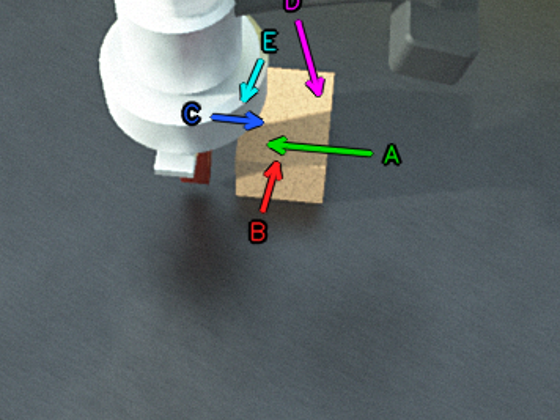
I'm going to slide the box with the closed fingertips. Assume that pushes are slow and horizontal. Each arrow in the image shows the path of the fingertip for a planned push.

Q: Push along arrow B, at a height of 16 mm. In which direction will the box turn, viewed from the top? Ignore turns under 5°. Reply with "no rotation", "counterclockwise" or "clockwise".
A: no rotation

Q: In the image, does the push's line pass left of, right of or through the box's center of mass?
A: Through it

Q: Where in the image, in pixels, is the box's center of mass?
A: (285, 134)

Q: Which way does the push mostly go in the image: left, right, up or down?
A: up
